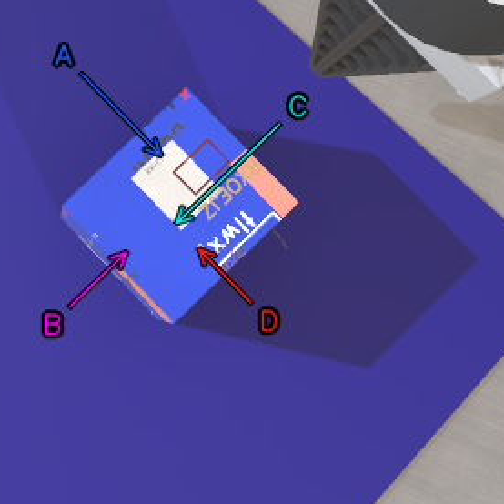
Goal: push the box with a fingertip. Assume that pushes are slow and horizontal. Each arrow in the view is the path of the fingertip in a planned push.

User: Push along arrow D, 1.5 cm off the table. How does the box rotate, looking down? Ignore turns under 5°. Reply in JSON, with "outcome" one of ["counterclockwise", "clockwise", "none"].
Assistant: {"outcome": "none"}
